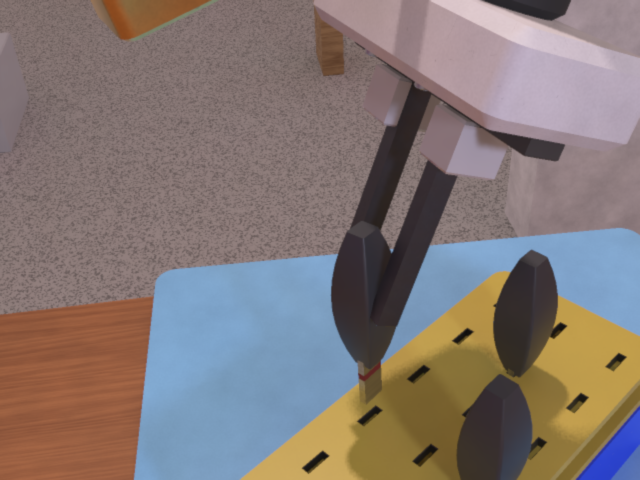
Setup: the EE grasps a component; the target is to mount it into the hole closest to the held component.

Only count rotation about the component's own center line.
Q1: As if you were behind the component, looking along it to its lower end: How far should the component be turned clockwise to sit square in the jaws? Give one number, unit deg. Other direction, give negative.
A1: 24.8
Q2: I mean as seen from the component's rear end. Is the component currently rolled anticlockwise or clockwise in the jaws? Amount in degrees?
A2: anticlockwise, 24.8°
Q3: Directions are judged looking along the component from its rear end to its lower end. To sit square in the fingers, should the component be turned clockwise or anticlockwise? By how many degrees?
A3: clockwise, 24.8°
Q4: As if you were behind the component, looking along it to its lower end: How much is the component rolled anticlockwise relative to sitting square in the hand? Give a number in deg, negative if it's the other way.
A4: 24.8
